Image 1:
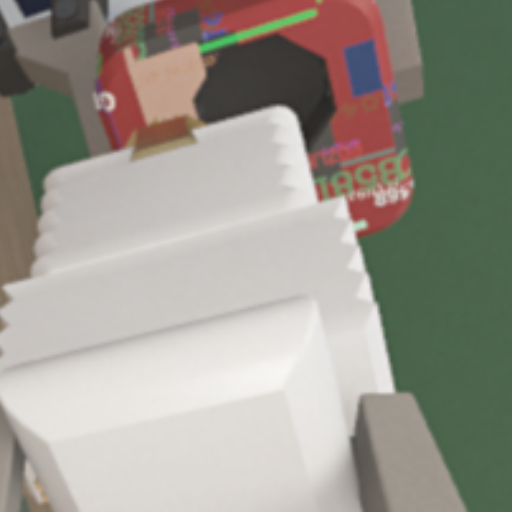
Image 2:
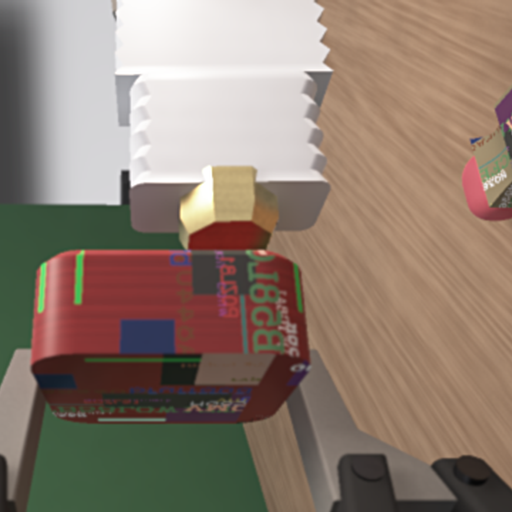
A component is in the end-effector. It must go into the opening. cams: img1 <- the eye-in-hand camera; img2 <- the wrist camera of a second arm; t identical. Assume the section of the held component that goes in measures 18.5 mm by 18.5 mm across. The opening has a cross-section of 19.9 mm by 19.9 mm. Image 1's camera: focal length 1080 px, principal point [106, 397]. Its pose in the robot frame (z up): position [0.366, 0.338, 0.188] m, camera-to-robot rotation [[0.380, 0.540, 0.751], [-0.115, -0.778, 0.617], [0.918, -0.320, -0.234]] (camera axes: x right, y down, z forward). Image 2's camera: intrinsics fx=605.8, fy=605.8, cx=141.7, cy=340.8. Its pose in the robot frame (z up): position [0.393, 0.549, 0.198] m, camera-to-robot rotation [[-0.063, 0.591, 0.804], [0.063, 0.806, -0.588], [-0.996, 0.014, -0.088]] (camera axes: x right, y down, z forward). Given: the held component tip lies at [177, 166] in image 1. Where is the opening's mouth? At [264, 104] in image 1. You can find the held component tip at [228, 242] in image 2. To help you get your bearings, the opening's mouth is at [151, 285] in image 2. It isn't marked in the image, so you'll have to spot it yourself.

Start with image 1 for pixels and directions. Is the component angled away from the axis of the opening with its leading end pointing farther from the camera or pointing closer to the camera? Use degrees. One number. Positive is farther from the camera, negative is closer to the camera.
0

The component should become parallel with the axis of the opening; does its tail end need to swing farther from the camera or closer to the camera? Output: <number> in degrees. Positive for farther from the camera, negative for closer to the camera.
0

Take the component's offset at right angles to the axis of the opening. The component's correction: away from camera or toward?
Toward the camera.

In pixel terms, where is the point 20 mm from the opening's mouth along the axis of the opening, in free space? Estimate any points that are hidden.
[276, 163]

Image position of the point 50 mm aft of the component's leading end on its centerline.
[187, 363]

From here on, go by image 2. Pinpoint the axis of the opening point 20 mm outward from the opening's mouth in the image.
[151, 194]

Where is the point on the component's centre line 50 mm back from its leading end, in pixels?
[216, 46]

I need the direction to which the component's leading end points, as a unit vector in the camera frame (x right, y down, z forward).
[0.00, 0.93, -0.37]

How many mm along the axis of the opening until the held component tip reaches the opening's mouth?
9.7 mm

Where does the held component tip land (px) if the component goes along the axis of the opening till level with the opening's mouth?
[231, 288]

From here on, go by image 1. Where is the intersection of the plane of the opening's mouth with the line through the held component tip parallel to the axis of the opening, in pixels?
[175, 138]

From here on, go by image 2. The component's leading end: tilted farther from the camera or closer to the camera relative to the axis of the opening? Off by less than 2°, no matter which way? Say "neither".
neither
